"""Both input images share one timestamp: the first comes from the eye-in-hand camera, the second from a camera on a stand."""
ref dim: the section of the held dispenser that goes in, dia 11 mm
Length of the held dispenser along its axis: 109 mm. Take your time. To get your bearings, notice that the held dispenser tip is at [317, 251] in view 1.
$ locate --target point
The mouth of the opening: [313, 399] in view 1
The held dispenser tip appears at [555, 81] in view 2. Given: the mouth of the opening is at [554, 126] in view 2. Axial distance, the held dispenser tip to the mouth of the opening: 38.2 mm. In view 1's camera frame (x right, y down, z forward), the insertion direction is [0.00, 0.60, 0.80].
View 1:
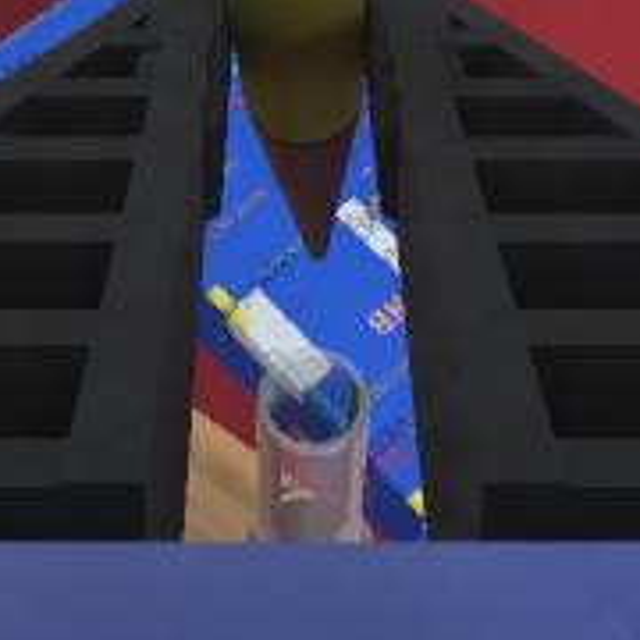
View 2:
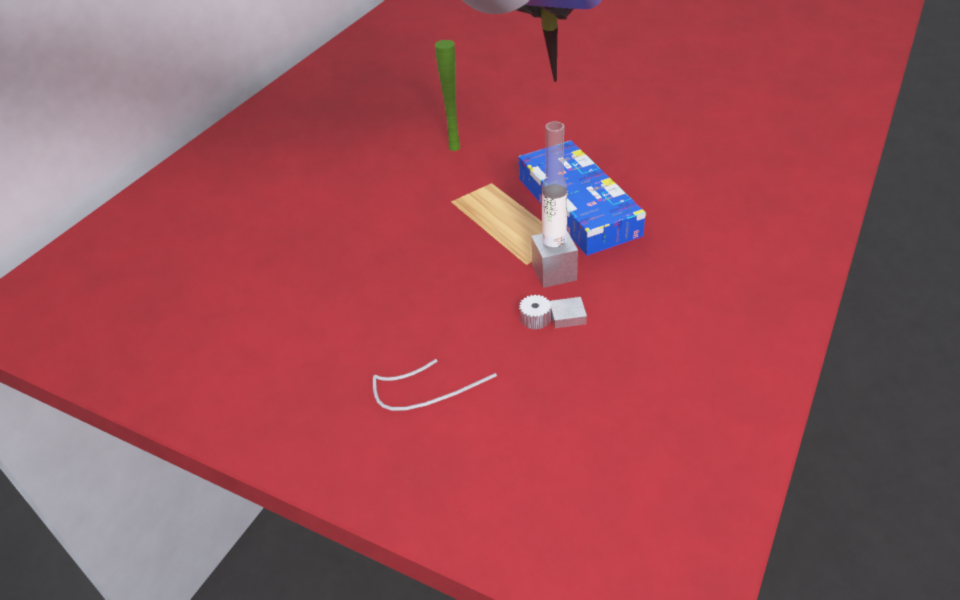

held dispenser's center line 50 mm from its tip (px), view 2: [549, 22]

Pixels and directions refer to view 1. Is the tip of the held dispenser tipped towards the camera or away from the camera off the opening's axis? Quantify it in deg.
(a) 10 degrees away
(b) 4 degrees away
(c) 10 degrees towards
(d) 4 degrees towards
a

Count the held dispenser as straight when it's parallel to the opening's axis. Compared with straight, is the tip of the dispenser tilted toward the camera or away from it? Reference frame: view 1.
The tip is tilted 10° away from the camera.
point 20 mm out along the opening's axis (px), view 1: [315, 330]

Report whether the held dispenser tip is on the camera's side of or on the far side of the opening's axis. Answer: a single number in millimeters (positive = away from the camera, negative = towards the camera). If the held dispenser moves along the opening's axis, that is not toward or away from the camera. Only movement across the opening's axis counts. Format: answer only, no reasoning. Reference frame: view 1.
+1.0
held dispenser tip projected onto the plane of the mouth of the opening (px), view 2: [555, 125]
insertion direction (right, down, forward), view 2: [0.06, 0.73, 0.68]
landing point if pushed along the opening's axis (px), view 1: [313, 392]
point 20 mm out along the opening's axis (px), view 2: [554, 103]
